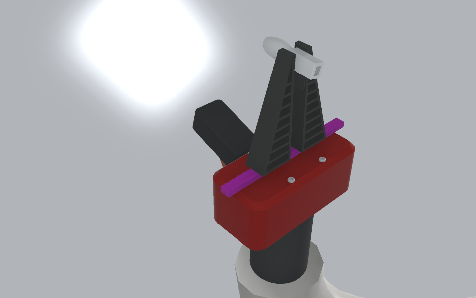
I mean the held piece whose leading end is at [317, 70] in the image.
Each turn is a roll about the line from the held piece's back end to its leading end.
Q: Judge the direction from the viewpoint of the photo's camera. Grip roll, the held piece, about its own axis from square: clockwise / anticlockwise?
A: clockwise

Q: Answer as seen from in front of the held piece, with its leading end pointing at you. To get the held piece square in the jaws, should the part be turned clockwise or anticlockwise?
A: anticlockwise
